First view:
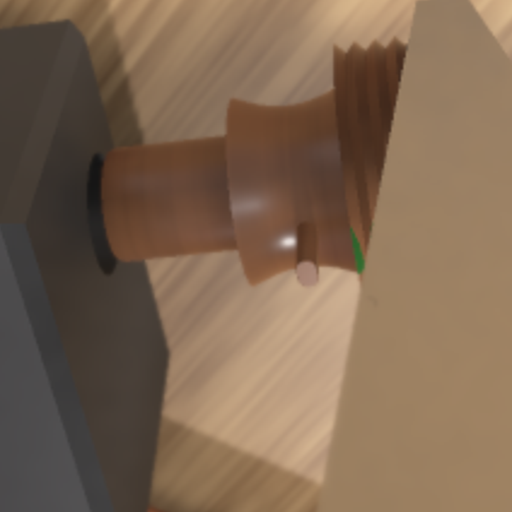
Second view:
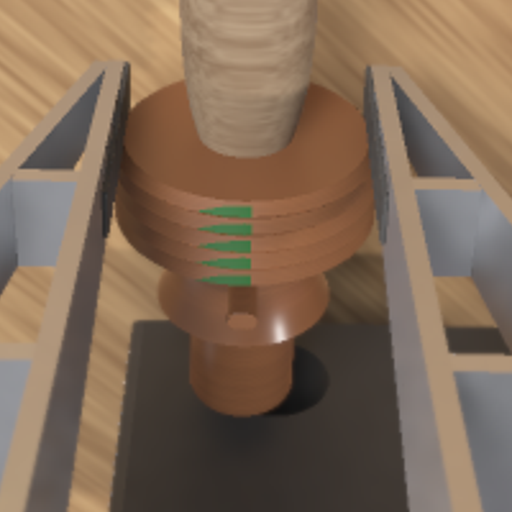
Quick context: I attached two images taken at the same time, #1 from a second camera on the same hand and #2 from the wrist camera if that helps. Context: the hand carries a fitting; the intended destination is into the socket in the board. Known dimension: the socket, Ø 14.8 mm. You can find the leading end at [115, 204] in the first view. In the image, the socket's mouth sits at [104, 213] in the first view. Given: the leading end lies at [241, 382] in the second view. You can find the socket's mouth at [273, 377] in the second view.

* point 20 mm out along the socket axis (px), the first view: [265, 194]
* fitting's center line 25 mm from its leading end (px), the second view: [244, 225]
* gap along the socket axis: 3.2 mm
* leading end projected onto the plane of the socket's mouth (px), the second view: [240, 400]
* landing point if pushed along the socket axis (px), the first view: [89, 207]
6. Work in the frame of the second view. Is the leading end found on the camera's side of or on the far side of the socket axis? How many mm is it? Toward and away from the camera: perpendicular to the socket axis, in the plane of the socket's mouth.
4.6 mm to the camera's side
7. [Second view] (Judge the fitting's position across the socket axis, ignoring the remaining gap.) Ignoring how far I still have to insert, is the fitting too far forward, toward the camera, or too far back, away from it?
It's too far forward.
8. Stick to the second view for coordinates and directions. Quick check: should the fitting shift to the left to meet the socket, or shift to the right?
It should shift to the right.
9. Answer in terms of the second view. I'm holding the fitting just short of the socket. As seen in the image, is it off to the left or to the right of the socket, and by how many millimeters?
To the left, 4.3 mm
